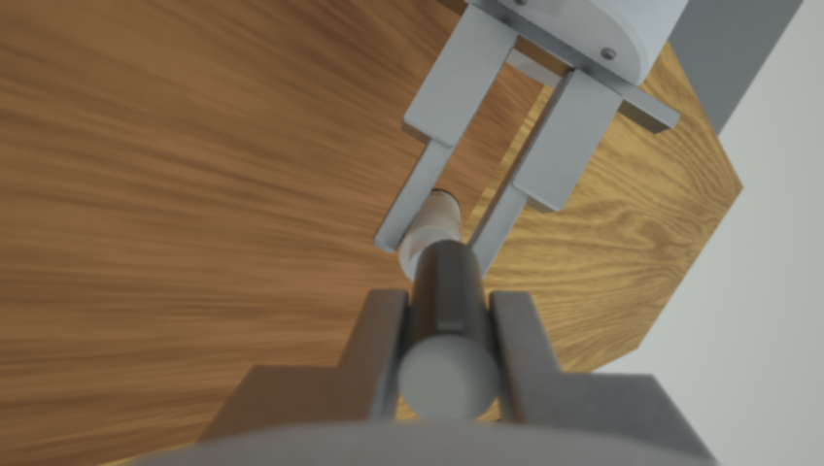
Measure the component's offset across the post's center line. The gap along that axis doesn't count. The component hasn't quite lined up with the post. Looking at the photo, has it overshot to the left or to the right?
It has overshot to the right.

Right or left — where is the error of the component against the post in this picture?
Right

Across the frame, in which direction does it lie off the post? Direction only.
right

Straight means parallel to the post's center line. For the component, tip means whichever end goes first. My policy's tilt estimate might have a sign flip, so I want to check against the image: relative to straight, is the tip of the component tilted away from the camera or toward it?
The tip is tilted toward the camera.

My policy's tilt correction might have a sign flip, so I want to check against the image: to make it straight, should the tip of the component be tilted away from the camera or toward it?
The tip should be tilted away from the camera.

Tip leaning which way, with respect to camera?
Toward the camera.

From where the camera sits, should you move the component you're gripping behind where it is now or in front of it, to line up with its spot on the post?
Behind

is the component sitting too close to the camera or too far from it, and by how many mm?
too close to the camera, 4.6 mm
